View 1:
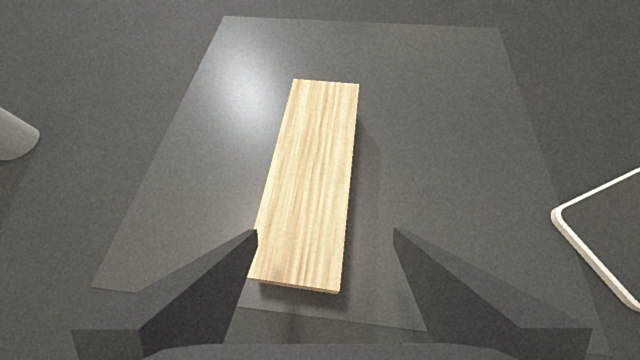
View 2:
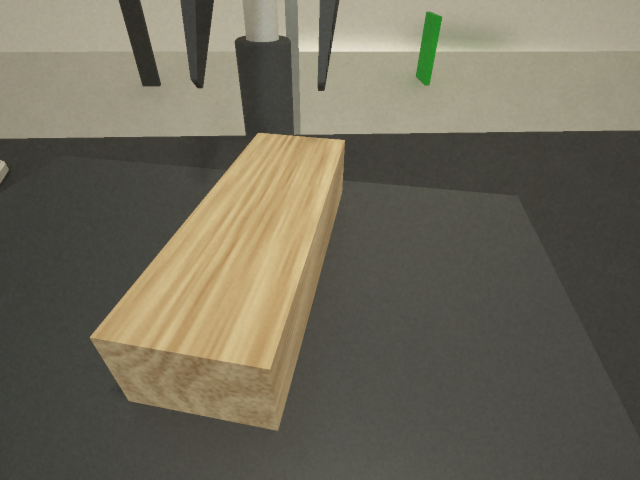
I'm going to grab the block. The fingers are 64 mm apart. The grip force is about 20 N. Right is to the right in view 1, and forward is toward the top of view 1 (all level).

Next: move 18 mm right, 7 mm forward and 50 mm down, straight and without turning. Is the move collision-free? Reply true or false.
false
